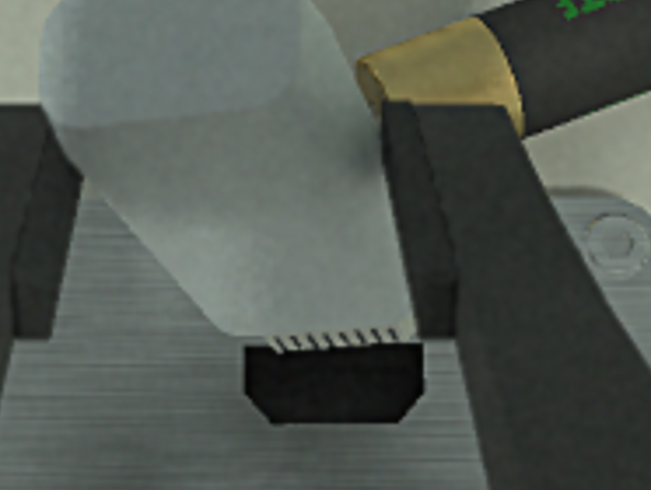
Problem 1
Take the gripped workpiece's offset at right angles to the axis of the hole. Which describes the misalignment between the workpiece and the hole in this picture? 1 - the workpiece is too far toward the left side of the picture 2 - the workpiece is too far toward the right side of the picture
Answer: 1
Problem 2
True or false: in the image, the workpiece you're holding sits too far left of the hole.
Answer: True
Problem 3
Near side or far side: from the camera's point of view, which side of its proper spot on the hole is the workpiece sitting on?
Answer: Far side
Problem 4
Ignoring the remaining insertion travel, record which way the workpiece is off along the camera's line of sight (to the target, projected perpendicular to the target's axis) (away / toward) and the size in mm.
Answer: Away, 3 mm
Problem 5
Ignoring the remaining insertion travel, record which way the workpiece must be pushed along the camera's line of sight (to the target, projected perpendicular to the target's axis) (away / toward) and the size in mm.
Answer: Toward, 3 mm
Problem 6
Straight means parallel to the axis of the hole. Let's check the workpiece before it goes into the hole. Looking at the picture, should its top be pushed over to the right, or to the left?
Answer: Right
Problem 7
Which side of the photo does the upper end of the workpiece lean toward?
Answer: The left.
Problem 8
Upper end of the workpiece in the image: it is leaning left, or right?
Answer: left
